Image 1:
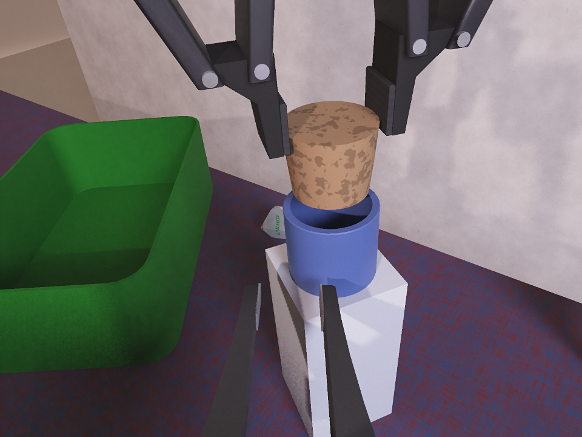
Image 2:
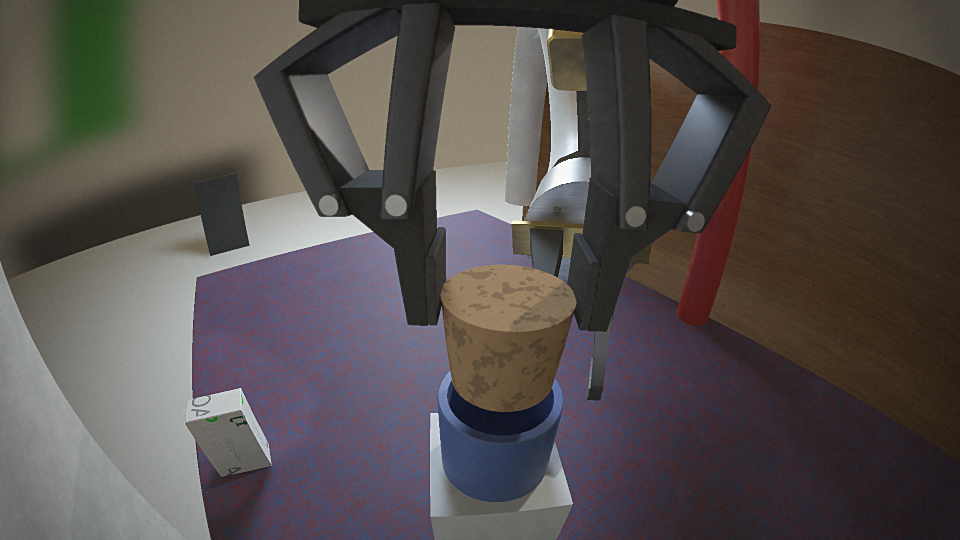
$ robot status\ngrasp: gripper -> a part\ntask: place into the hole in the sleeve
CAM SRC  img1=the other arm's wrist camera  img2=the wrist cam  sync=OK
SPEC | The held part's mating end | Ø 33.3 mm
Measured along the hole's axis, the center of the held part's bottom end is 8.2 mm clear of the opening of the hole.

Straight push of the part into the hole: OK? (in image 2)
Yes. It's lined up and straight, so guide it straight in.
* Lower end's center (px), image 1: [330, 186]
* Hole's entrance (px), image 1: [330, 203]
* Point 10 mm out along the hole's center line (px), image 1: [330, 182]
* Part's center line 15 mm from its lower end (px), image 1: [330, 153]
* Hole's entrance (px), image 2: [500, 394]
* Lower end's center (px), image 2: [502, 375]
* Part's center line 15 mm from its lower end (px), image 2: [505, 334]
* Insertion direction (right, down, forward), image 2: [-0.02, 0.89, 0.45]
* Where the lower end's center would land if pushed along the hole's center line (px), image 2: [500, 394]
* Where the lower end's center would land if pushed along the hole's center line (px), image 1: [330, 203]
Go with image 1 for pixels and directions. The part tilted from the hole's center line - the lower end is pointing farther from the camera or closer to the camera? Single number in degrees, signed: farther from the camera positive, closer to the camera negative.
1
